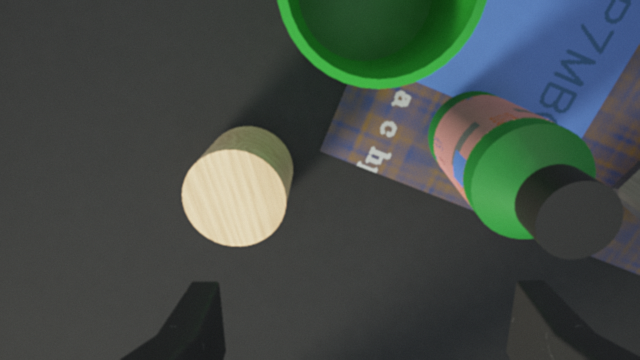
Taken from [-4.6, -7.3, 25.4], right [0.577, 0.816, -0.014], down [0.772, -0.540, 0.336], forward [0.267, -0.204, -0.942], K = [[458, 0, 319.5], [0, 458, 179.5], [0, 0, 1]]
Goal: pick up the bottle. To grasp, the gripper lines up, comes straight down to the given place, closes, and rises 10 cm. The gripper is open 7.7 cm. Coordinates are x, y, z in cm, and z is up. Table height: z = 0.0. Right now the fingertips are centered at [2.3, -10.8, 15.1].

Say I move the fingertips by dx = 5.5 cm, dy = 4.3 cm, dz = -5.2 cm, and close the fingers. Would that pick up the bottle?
No

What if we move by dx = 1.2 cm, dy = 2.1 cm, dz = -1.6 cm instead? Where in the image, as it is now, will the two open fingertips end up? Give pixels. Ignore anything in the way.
[314, 281] and [573, 280]

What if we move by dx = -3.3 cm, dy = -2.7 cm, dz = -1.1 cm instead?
[83, 260] and [355, 259]

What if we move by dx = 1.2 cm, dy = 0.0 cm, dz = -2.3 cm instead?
[260, 299] and [501, 299]

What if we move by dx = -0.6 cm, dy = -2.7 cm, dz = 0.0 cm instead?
[132, 349] and [411, 349]

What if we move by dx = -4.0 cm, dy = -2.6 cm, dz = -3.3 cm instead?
[106, 207] and [342, 206]
